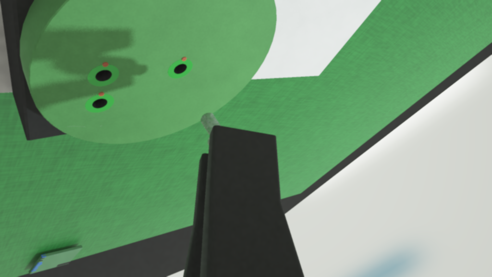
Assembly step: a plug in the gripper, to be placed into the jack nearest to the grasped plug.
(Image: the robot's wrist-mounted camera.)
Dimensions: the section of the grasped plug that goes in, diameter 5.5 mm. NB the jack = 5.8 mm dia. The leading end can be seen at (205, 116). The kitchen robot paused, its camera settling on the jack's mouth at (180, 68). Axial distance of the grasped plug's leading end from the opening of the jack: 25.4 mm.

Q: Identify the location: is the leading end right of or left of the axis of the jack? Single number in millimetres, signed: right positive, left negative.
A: 0

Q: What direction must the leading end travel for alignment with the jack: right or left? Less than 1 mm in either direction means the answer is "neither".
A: neither
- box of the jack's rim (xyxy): [173, 63, 186, 73]
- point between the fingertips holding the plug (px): (235, 149)
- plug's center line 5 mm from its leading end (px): (211, 125)
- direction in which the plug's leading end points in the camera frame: [-0.51, -0.73, 0.46]
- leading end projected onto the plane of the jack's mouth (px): (179, 69)
